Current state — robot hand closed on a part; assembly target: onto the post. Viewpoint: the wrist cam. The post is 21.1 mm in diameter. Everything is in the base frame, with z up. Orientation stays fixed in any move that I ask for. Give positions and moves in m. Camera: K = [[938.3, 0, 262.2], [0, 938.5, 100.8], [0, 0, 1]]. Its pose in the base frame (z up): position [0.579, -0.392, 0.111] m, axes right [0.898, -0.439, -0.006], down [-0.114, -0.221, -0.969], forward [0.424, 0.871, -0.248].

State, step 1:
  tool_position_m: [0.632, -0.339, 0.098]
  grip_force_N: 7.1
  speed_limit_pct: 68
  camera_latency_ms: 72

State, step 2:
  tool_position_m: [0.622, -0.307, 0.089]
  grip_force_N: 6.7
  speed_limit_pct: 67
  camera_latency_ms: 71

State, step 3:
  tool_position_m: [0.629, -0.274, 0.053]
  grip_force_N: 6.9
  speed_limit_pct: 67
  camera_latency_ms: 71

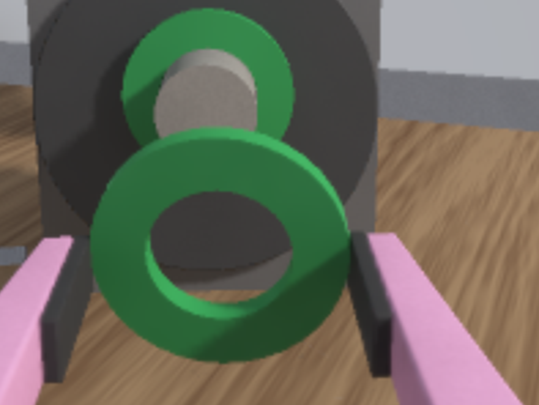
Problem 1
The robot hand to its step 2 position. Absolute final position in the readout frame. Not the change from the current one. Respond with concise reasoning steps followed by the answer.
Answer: Now at [0.629, -0.274, 0.053]
Move by [-0.007, -0.033, 0.036]
x: 0.629 - 0.007 = 0.622
y: -0.274 - 0.033 = -0.307
z: 0.053 + 0.036 = 0.089
So: [0.622, -0.307, 0.089]
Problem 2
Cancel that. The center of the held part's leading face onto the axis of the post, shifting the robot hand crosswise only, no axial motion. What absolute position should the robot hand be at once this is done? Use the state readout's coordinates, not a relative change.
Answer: [0.626, -0.272, 0.058]
